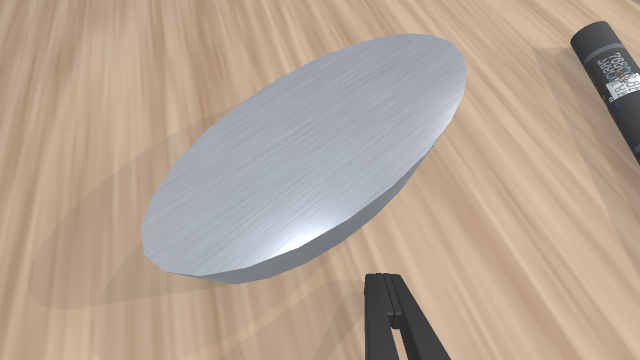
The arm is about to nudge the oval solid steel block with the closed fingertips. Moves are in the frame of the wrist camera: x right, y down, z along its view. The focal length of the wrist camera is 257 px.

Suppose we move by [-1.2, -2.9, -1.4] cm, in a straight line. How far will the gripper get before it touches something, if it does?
About 2.4 cm
